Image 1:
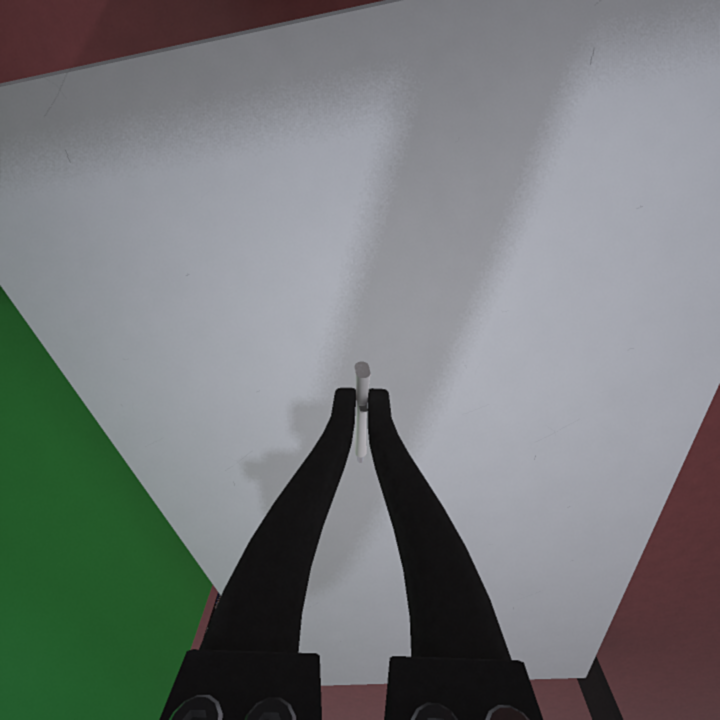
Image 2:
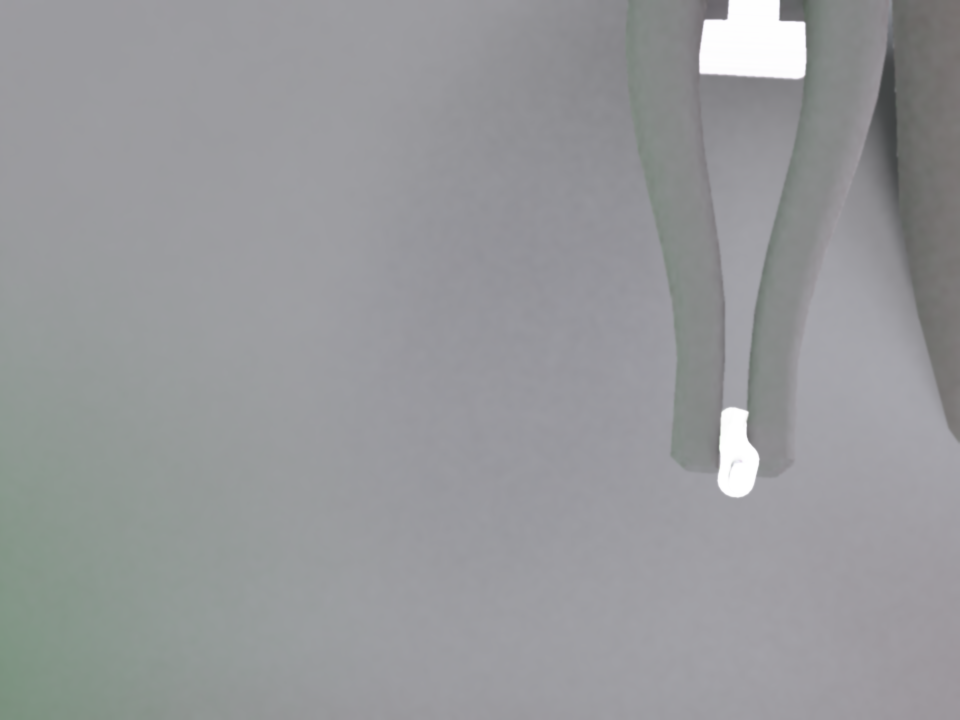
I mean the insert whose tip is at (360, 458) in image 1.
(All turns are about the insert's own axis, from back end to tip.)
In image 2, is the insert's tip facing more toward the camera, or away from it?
toward

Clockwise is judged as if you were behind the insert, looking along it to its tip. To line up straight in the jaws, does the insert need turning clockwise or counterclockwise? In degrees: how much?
clockwise, 10°
